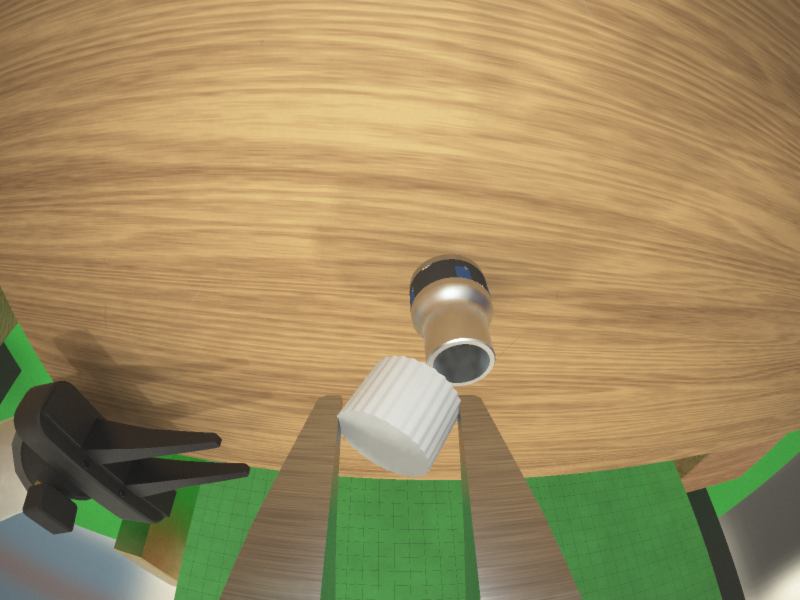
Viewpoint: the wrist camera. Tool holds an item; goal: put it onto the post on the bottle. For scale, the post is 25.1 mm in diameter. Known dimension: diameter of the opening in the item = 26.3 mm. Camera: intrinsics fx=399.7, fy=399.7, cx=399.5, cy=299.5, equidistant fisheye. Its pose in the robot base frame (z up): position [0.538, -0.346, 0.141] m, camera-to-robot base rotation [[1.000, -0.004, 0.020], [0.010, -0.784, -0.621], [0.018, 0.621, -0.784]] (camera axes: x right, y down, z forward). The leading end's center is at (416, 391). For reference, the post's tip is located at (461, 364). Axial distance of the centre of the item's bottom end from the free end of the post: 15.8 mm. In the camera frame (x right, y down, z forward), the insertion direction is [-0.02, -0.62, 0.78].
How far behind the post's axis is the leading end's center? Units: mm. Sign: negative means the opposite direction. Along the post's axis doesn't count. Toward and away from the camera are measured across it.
-7.6
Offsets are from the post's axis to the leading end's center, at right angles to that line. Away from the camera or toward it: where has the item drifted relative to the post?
Toward it
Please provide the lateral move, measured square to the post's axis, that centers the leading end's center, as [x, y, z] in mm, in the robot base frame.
[17.0, -5.0, 0.0]
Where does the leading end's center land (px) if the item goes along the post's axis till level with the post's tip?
(414, 355)
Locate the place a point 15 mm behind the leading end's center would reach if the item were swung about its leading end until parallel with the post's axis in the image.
(418, 431)
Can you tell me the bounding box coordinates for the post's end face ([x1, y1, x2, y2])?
[427, 340, 494, 386]
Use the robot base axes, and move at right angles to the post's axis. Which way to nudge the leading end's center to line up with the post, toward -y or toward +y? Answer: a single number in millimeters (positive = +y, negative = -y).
-5.0
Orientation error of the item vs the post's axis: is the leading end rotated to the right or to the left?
Right
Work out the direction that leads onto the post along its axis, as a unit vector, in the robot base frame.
[0.00, 0.00, -1.00]
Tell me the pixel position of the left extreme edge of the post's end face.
(428, 368)
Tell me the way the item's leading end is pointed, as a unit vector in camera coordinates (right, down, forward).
[0.47, -0.58, 0.67]
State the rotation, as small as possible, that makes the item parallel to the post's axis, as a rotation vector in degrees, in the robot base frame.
[-2, 29, 0]
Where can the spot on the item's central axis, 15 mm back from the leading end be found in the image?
(393, 427)
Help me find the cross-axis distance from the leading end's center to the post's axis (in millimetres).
17.7 mm
